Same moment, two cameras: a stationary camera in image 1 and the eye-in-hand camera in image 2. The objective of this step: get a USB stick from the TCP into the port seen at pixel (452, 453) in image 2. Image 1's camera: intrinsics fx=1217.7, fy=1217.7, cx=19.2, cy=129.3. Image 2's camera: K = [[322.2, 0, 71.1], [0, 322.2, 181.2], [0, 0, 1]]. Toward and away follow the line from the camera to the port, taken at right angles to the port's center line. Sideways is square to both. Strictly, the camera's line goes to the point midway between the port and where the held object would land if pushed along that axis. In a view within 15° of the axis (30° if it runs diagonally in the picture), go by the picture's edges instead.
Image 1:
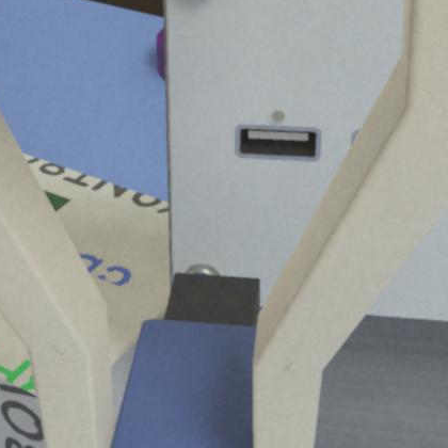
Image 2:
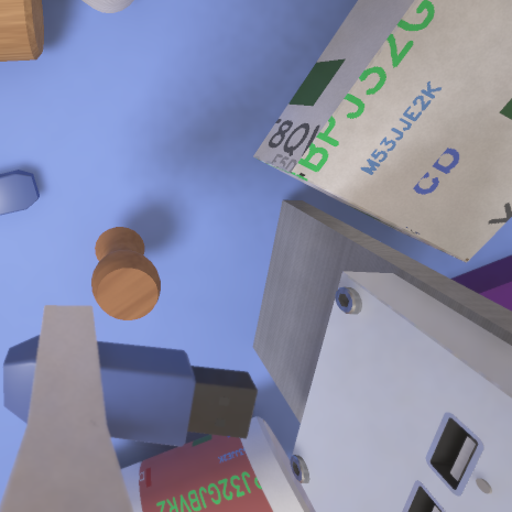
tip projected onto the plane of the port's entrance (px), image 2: (453, 418)
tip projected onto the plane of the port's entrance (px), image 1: (238, 150)
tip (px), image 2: (248, 405)
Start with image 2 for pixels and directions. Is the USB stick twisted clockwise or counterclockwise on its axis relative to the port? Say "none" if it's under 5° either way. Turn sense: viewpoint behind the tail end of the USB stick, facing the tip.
none
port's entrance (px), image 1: (277, 142)
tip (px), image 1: (217, 286)
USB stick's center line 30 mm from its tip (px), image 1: (188, 442)
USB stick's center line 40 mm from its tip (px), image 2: (47, 381)
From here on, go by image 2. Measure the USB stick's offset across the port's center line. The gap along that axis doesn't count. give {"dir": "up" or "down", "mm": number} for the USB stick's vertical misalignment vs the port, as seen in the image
{"dir": "up", "mm": 5.4}
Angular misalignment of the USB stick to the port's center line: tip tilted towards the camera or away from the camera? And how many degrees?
0°
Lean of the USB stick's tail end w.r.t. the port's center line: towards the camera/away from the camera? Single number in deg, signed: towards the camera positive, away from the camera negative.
0
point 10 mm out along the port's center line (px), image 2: (397, 449)
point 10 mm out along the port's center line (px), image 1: (274, 174)
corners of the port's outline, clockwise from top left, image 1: (239, 128), (316, 131), (315, 157), (239, 153)
